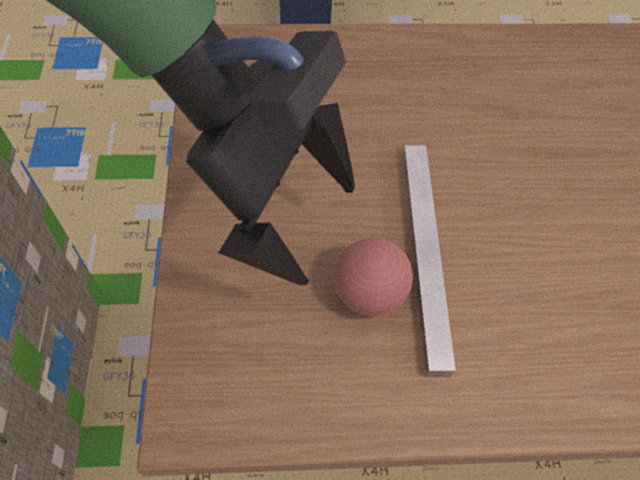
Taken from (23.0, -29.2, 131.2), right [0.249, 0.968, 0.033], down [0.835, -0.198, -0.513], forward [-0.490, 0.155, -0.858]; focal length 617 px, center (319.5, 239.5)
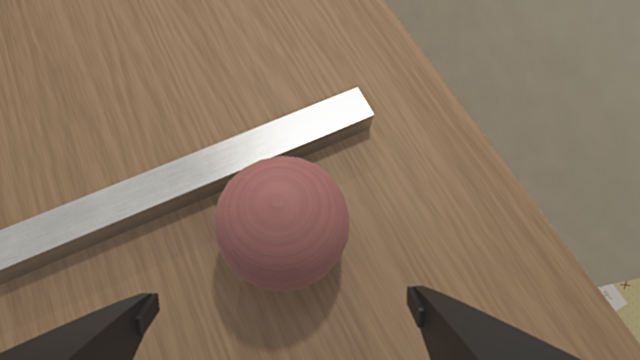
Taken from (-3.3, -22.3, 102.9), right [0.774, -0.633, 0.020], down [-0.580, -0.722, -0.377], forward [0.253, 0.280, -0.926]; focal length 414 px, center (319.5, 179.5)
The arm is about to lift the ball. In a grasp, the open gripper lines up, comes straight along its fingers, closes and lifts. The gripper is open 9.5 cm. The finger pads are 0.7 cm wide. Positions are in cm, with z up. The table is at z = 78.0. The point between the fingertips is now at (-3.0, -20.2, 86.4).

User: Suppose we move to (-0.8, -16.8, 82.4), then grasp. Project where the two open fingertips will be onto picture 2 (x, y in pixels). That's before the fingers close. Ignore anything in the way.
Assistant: (187, 228) and (374, 223)

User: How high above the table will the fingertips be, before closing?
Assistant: 4.4 cm

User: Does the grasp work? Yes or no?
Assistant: Yes
